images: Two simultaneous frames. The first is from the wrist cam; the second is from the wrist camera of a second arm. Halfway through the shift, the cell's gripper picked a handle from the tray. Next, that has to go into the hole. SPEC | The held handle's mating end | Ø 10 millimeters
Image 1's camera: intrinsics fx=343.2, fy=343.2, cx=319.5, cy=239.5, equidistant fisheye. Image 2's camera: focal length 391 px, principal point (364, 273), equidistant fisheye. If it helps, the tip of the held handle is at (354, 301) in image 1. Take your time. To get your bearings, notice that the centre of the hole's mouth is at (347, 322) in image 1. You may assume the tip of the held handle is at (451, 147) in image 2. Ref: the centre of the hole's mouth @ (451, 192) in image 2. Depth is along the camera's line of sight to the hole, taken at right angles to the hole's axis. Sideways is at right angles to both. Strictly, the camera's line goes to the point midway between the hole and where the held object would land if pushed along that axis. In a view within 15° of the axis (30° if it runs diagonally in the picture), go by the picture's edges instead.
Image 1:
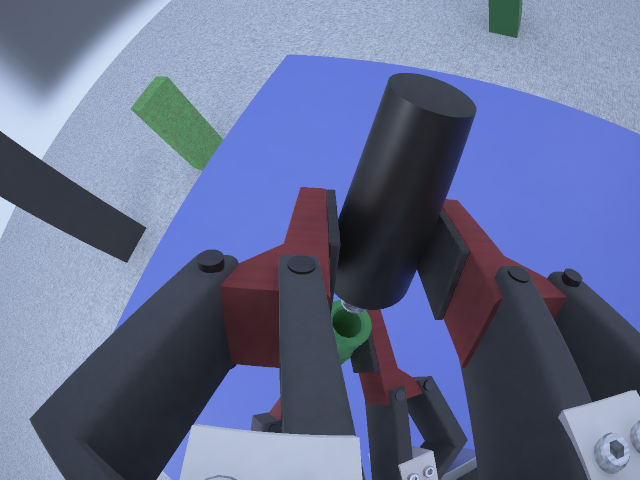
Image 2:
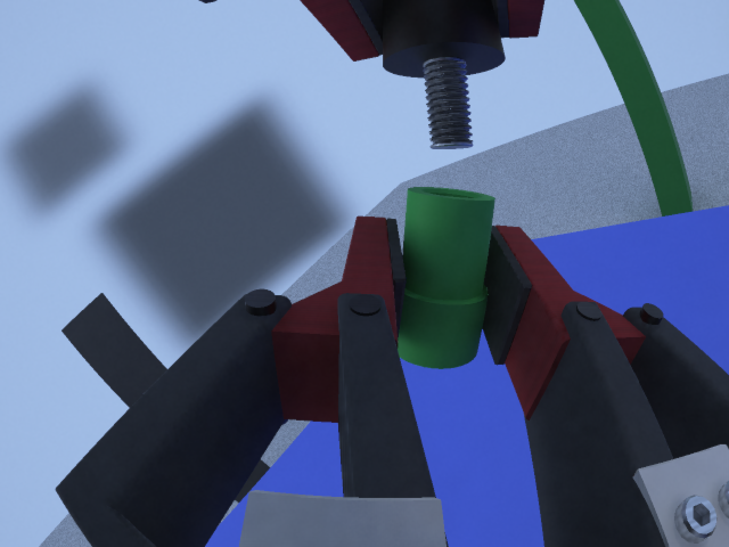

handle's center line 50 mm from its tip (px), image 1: (396, 197)
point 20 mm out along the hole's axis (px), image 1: (369, 299)
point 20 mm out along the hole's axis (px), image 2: (458, 99)
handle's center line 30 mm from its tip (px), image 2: (439, 22)
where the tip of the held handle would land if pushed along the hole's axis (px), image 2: (448, 190)
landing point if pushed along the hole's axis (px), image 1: (345, 312)
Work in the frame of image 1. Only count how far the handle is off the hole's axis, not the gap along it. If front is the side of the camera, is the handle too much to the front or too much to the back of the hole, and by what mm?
Too much to the back, 2.3 mm.
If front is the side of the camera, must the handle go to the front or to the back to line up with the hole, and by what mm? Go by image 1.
To the front, 2.3 mm.
